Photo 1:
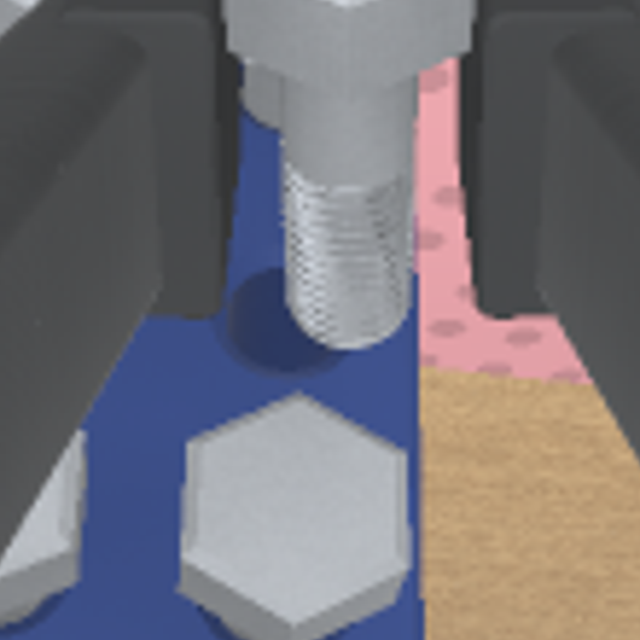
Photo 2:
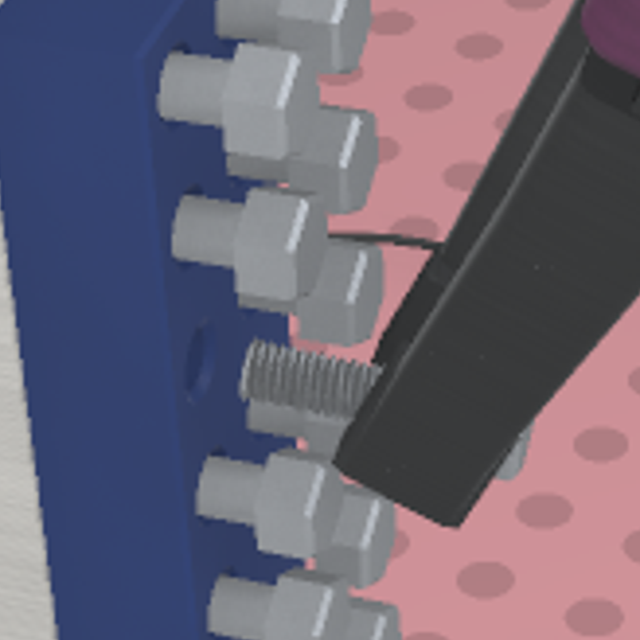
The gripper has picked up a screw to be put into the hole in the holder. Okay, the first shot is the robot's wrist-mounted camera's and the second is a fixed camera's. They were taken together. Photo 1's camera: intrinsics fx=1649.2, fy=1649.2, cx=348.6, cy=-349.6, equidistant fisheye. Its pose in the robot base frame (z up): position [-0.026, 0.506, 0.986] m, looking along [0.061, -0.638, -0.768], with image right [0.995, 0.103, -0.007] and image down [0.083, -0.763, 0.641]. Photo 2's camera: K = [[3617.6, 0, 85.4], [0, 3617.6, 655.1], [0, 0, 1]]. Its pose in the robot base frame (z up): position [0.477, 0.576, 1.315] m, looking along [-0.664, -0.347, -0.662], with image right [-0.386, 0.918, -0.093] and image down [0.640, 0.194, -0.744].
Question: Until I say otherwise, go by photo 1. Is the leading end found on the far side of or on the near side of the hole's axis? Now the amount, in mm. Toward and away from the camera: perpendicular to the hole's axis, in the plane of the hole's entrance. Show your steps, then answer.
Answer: Photo 1: leading end at (349, 301), hole at (286, 311)
Photo 2: leading end at (247, 368), hole at (200, 361)
Let g be the gap along the axis, d the offset away from photo 1's camera, and s the offset to the right in photo 1
s ≈ 5.9 mm
In photo 1 it looks 1.9 mm out along the axis: 0.46 g + 0.89 d - 0.03 s = 1.9
In photo 2 it looks 8.8 mm out along the axis: 0.94 g + 0.17 d - 0.28 s = 8.8
Solving: g = 11.8 mm, d = -3.8 mm
Final answer: 3.8 mm to the near side

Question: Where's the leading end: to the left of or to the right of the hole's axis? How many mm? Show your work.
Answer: Leading end at (349, 301), hole at (286, 311)
Gap along the axis ≈ 11.8 mm
Pushed straight in, it lands at (337, 352)
Its miss has a component of 57.6 px right
Scale that way ≈ 9.68 px/mm
Offset = 57.6 / 9.68 = 6.0 mm
Final answer: 6.0 mm right

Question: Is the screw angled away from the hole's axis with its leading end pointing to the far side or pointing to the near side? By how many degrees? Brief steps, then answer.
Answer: Leading end at (349, 301)
30 mm back along its center line: (349, 99)
If it were straight, that would be at (386, 136)
The difference has a component of 32.4 px to the far side
At about 9.78 px/mm, that's 32.4 / 9.78 = 3.3 mm
Its tail end leans asin(3.3 / 30) = 6° that way, so its leading end points to the near side
Final answer: 6° to the near side
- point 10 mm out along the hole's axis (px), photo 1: (294, 266)
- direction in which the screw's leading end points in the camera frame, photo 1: [0.00, 0.84, 0.54]
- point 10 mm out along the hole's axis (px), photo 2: (250, 370)
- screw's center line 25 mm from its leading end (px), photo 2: (379, 396)
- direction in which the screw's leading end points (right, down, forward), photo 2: [-0.96, -0.22, 0.19]
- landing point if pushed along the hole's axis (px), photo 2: (188, 358)

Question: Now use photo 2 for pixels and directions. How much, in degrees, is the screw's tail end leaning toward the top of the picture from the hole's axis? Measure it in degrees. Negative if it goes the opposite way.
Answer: -2

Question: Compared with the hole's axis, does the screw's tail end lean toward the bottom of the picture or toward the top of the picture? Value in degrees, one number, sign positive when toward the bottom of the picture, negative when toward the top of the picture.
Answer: 2
